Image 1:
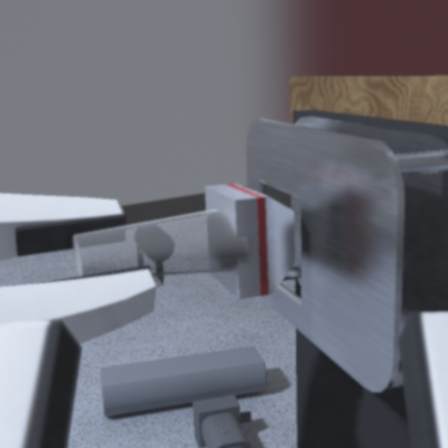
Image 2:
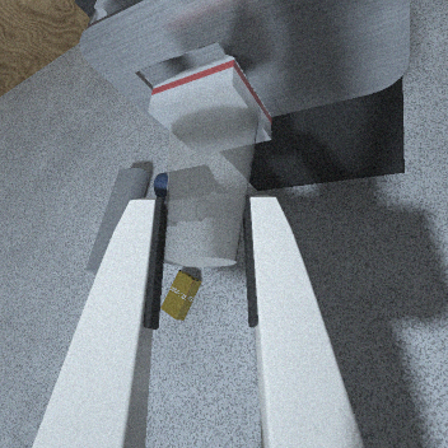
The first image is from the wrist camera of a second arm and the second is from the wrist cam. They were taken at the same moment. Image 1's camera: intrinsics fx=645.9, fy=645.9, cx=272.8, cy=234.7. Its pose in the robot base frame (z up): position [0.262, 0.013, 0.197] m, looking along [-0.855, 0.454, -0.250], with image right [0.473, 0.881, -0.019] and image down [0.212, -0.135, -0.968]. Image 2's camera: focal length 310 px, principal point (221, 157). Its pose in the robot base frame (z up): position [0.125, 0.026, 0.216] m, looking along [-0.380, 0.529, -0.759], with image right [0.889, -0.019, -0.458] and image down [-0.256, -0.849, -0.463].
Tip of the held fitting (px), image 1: (284, 232)
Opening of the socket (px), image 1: (279, 239)
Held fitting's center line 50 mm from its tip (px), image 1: (124, 251)
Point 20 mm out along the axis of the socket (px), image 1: (222, 246)
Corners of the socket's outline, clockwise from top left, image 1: (260, 183), (299, 199), (300, 302), (262, 273)
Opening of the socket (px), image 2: (199, 89)
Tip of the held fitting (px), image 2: (217, 78)
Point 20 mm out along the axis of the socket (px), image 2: (193, 132)
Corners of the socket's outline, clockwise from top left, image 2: (137, 73), (217, 43), (255, 104), (186, 122)
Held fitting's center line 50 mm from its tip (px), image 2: (203, 213)
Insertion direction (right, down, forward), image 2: [0.08, -0.87, 0.49]
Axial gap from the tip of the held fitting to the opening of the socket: 2.8 mm
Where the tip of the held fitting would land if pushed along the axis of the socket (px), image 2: (217, 72)
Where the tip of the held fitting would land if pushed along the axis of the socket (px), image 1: (292, 231)

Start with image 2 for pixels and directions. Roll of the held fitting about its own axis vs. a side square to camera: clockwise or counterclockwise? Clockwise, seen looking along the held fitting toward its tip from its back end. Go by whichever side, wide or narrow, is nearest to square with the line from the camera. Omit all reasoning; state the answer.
Counterclockwise

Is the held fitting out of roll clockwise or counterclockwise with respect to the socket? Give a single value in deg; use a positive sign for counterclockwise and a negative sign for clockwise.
1

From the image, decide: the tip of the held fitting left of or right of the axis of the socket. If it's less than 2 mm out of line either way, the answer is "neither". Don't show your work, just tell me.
Right

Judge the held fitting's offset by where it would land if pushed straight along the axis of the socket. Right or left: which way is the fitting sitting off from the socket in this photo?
right

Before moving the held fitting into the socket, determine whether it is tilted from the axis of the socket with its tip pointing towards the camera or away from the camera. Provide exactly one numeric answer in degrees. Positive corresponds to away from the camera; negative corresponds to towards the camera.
0

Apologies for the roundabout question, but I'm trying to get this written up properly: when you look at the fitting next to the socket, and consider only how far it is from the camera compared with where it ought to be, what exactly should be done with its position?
Move it farther from the camera

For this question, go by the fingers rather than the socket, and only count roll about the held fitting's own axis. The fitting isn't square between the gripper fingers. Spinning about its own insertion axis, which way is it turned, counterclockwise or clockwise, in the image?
counterclockwise

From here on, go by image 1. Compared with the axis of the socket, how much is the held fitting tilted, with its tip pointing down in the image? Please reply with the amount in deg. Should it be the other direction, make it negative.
0
